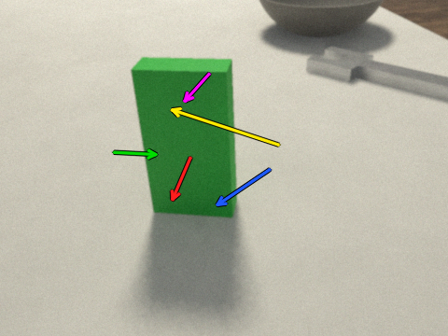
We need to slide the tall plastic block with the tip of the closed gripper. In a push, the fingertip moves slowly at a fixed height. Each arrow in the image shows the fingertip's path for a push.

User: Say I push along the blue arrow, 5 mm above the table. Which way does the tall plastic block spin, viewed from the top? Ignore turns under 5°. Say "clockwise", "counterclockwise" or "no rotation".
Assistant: clockwise
